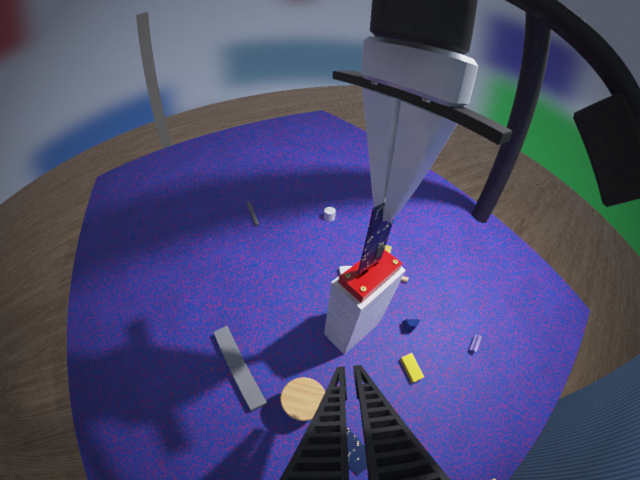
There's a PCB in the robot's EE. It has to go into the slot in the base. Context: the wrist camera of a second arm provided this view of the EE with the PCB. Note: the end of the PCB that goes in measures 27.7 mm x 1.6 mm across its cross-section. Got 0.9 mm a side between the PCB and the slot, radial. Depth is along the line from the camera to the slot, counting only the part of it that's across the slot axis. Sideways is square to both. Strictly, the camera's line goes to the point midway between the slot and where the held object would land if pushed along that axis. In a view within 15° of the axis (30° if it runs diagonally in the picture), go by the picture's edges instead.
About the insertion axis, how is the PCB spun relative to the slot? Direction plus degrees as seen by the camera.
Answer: CW 5°
